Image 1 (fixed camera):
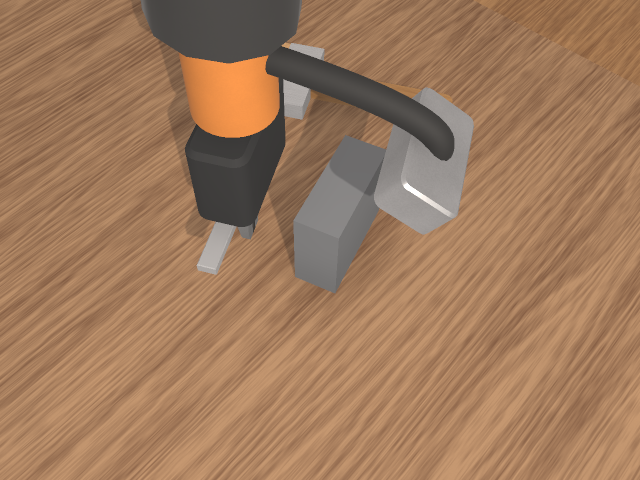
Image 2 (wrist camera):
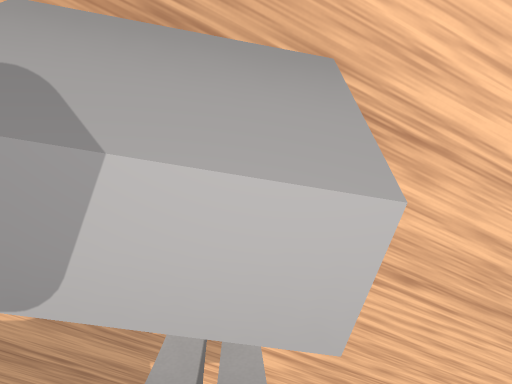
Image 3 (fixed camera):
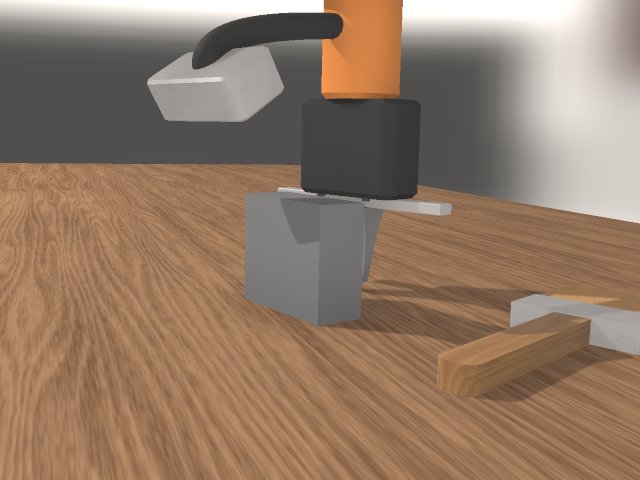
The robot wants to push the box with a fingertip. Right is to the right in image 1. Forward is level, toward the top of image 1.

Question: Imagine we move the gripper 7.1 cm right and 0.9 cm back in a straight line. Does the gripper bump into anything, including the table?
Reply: Yes.
